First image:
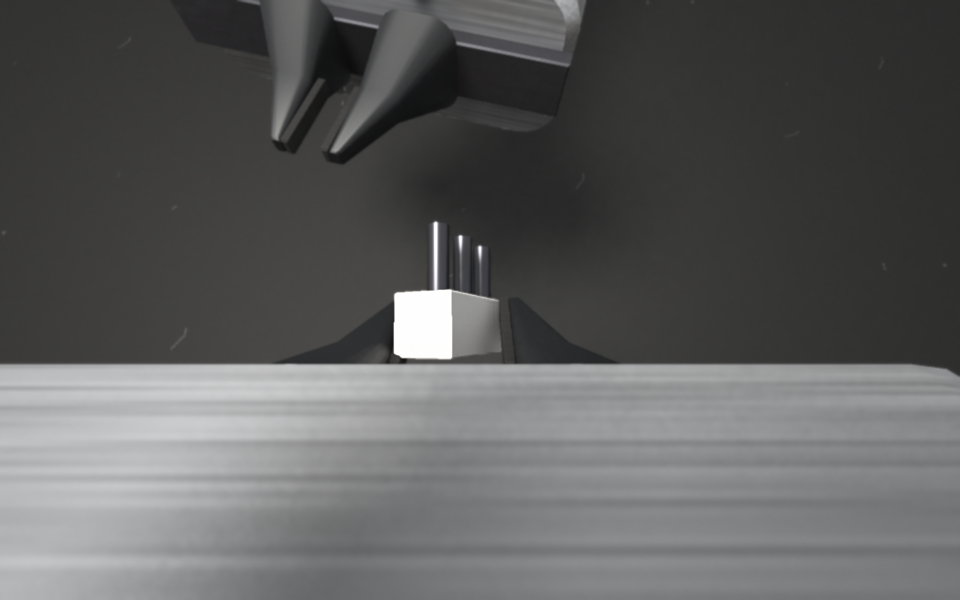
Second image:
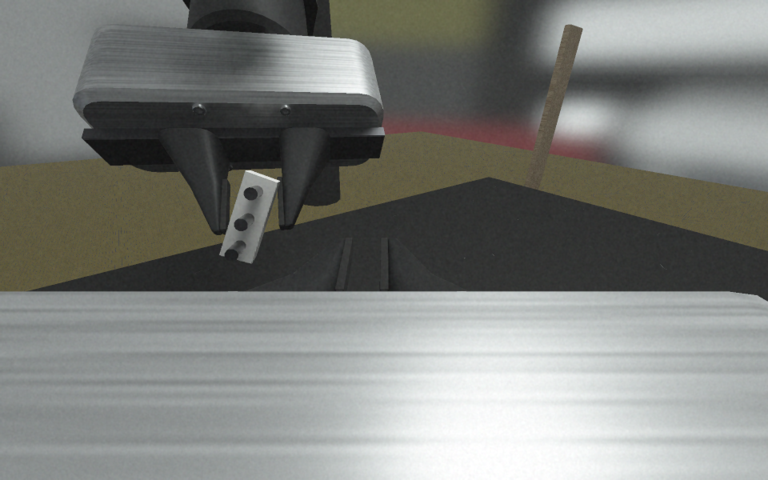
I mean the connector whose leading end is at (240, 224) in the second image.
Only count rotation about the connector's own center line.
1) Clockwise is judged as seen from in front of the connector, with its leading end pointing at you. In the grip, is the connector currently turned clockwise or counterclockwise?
clockwise
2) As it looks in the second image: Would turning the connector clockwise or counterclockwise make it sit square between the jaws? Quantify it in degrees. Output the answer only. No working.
counterclockwise, 23°
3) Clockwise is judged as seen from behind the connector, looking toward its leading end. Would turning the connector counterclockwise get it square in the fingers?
no
